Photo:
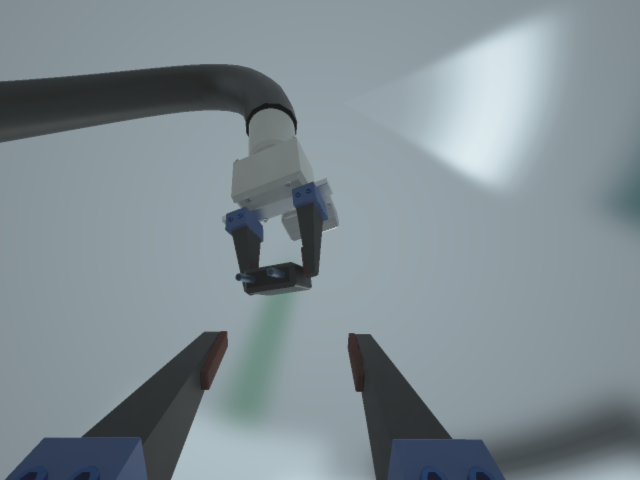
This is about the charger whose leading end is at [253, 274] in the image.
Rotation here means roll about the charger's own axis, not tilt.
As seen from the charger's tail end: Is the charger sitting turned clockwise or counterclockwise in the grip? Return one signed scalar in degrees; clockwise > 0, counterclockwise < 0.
-7
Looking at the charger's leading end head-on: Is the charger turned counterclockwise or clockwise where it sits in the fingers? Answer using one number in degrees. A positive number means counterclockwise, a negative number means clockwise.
-7
